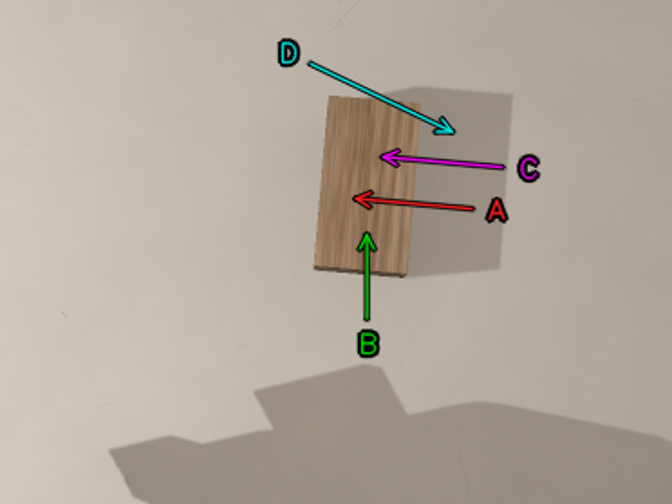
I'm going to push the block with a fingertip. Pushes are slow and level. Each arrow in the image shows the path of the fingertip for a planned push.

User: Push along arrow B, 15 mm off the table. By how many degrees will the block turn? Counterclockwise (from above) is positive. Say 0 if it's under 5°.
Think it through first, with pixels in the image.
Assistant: The push goes from (366, 319) to (366, 234).
In the image, it goes mostly up.
The center of mass is at (366, 187).
The push's line passes through the center of mass.
Pushing up, through the center of mass, slides it with almost no turn.
Answer: 0
